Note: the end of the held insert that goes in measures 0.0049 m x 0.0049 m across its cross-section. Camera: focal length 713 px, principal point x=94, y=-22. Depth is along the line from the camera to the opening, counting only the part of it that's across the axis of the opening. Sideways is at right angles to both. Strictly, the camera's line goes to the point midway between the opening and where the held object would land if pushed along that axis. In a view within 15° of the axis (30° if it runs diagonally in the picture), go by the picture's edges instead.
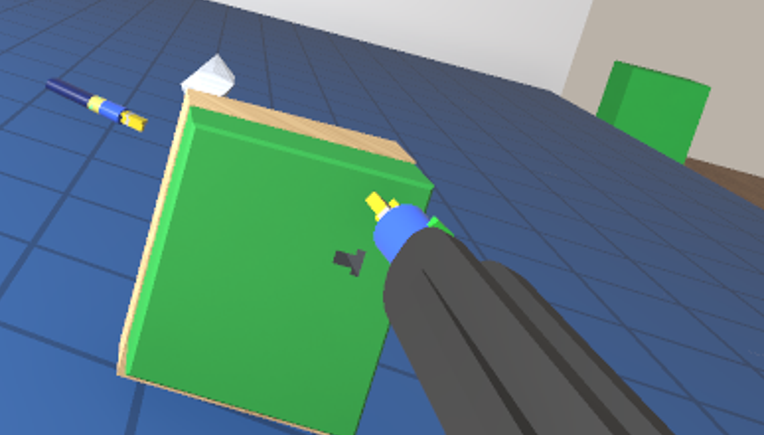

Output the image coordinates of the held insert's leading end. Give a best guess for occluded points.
x=379, y=203
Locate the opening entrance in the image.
x=348, y=260
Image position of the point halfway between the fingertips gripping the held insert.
x=436, y=271
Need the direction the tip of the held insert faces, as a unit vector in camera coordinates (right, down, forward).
[0.07, -0.09, 0.99]
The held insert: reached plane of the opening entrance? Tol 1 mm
yes
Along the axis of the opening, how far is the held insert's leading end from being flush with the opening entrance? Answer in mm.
0.3 mm
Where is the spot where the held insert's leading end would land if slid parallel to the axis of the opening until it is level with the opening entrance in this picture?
x=378, y=203
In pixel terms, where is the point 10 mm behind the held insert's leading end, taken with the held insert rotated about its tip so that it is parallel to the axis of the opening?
x=396, y=228
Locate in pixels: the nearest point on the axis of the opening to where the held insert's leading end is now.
x=348, y=261
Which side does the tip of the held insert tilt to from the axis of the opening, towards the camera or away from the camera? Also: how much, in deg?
0°
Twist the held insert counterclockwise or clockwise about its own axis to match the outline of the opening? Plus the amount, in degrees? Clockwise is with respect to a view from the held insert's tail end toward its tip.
28° counterclockwise
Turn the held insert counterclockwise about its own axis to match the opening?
yes
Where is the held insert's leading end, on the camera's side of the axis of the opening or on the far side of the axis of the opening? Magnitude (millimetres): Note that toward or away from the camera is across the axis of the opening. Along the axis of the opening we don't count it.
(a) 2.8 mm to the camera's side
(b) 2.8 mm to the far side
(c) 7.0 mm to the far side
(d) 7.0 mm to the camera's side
d
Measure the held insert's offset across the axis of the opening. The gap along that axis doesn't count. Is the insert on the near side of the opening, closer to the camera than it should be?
Yes
